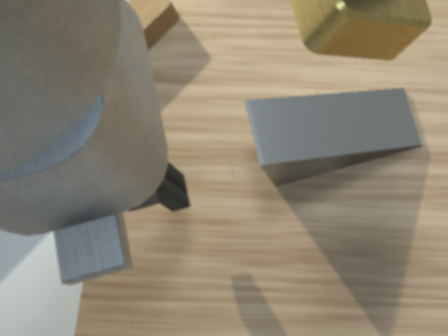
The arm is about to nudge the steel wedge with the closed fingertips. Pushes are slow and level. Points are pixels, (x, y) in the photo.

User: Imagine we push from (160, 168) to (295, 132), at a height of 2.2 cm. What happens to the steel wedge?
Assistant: It slides along with almost no turn.
